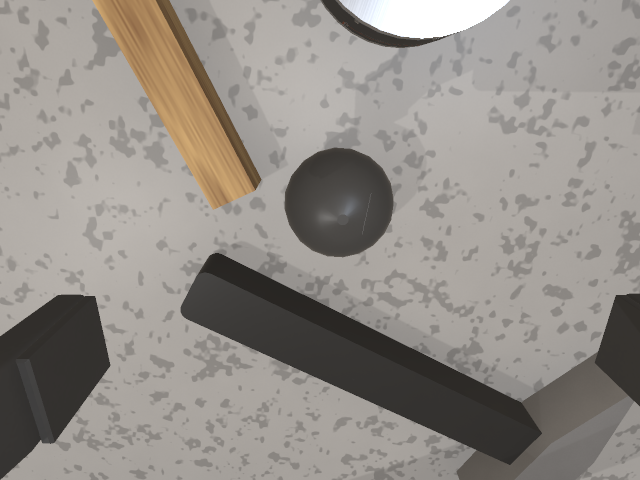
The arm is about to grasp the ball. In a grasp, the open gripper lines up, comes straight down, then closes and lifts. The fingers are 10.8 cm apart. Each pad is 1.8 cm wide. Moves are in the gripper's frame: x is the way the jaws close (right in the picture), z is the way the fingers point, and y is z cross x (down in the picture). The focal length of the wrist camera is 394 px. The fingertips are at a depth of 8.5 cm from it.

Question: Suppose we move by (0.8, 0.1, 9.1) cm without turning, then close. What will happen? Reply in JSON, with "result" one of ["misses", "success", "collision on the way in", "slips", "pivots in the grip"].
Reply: {"result": "success"}

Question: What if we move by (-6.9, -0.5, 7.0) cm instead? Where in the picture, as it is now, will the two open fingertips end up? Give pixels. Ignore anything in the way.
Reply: (6, 211) and (298, 212)

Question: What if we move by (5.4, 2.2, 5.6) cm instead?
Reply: (339, 293) and (626, 292)

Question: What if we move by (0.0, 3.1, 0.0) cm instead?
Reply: (128, 440) and (570, 436)

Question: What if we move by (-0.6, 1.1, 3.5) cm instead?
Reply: (147, 297) and (498, 296)
